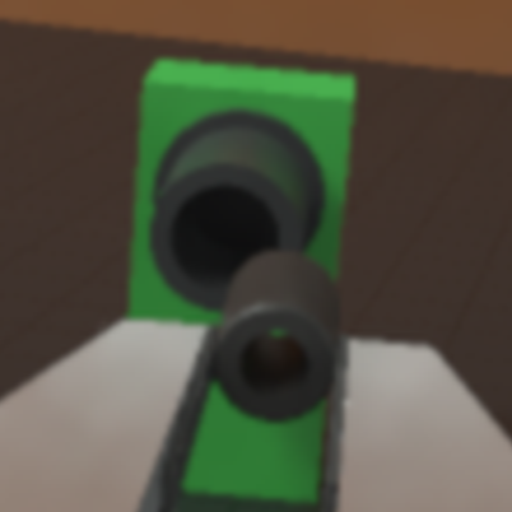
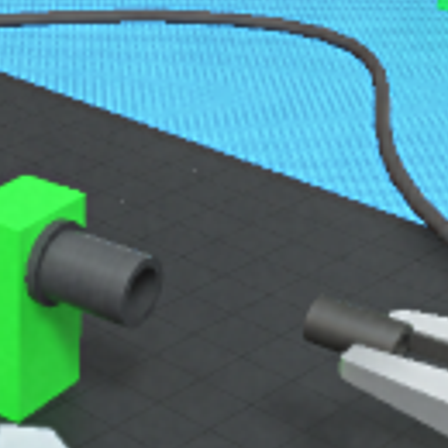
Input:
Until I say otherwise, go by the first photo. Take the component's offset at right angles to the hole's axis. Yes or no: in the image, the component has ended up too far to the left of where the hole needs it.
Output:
No
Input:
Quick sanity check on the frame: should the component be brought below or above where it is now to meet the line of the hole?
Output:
Below
